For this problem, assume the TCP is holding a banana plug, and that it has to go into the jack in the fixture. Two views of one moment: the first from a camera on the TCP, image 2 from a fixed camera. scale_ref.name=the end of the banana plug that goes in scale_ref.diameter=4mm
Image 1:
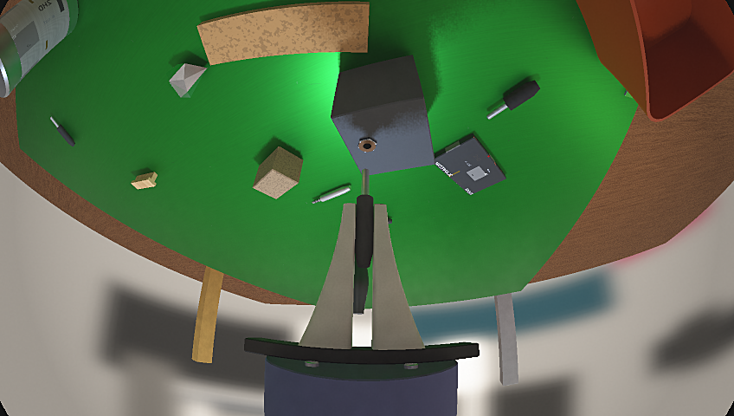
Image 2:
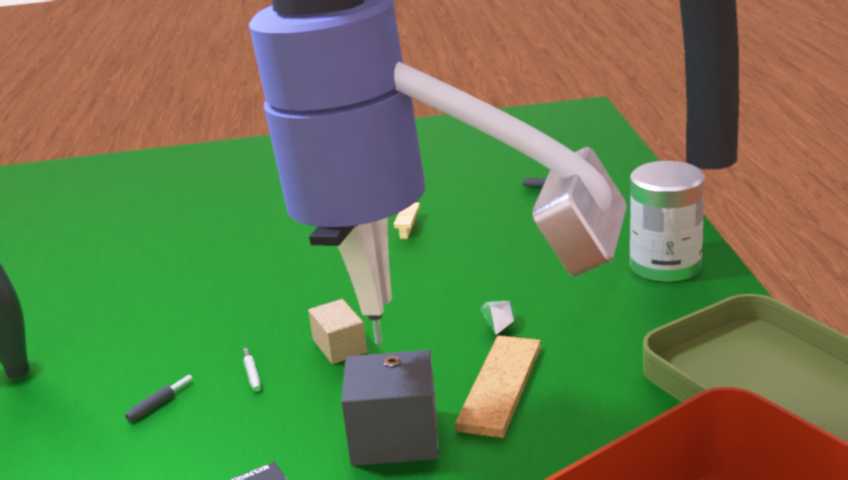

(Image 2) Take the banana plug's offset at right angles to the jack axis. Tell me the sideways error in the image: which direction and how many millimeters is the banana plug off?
Left, 6.3 mm
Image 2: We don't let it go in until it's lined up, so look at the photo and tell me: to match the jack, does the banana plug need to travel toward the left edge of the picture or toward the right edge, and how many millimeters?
Toward the right edge, 6.3 mm
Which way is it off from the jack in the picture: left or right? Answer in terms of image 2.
Left
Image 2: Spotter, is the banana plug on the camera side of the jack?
No
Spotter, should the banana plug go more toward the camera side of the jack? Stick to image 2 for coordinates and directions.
Yes
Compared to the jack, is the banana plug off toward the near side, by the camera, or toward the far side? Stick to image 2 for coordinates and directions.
Toward the far side, 3.3 mm.
